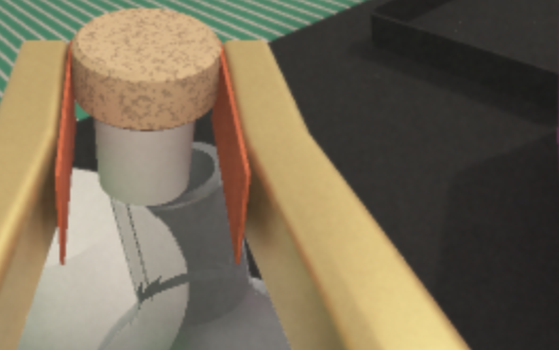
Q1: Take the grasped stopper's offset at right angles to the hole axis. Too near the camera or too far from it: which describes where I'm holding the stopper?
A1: Too near the camera.

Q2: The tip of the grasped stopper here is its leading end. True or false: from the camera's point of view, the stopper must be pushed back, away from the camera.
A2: True

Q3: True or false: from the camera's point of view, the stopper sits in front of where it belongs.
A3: True

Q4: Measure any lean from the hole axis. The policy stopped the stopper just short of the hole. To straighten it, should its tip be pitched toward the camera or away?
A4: Its tip should be pitched toward the camera.

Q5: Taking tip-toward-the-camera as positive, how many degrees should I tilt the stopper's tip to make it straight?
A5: 8 degrees

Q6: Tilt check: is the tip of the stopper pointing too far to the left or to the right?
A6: left

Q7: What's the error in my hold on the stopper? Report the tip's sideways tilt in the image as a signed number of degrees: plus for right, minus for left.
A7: -12°

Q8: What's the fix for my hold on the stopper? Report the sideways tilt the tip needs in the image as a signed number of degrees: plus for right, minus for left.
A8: 12°

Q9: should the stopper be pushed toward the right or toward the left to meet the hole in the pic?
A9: toward the right

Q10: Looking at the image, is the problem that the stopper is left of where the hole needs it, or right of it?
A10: It's left of it.

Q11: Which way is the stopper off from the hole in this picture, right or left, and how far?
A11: Left, 4.5 mm
